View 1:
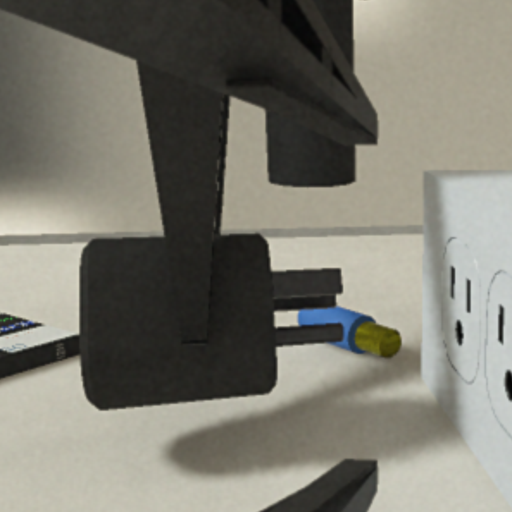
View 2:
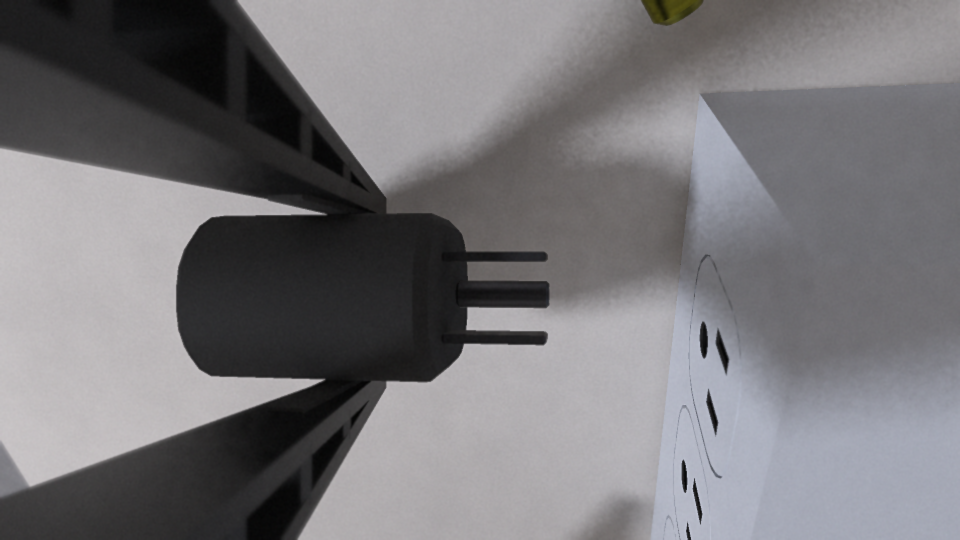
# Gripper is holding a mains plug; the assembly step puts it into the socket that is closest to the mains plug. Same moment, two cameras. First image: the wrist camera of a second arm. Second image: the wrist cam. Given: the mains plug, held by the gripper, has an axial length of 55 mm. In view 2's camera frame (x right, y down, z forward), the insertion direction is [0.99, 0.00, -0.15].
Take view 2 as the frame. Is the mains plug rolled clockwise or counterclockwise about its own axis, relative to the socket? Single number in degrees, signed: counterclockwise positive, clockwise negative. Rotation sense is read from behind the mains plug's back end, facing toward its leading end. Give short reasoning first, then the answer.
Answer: Across its leading end, its midline runs from (548, 252) to (548, 339)
Matched to the socket, that would run from (547, 258) to (549, 330)
So it's rolled about 31° counterclockwise
=> 31
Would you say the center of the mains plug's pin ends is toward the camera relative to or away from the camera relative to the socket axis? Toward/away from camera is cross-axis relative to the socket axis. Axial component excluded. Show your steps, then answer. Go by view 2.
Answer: View 2: leading end at (548, 296), socket at (710, 361)
View 1: leading end at (340, 308), socket at (459, 309)
Let g be the gap along the axis, d the offset away from view 2's camera, and s the offset downward in view 2
s ≈ -10.4 mm
In view 2 it looks 24.6 mm out along the axis: 0.98 g + 0.21 d + 0.01 s = 24.6
In view 1 it looks -2.3 mm across the axis (down is positive): 0.95 d - 0.33 s = -2.3
Solving: g = 26.5 mm, d = -6.0 mm
=> Toward
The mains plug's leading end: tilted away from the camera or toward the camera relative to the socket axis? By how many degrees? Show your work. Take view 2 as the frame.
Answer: If it were straight, the mains plug would be seen about 92° from end-on
It's seen about 92° from end-on
Its back end leans 92 - 92 = 0°
=> 0 deg
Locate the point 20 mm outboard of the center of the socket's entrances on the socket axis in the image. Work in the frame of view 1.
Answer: (377, 315)
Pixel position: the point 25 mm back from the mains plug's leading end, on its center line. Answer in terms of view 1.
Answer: (232, 315)
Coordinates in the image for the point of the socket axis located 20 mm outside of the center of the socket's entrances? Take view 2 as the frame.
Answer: (588, 359)
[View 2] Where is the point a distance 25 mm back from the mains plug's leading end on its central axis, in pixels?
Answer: (400, 295)
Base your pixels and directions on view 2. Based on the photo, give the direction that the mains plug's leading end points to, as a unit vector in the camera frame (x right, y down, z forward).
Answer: [0.99, 0.00, -0.15]
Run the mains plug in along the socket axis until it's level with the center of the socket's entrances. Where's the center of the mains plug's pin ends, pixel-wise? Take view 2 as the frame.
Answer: (717, 297)
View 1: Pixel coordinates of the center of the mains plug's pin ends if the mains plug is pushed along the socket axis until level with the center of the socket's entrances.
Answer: (446, 301)
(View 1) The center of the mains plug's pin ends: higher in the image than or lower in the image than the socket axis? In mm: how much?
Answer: Higher, 2.2 mm
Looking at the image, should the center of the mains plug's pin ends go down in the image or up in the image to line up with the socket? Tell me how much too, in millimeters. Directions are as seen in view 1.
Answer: Down, 2.2 mm
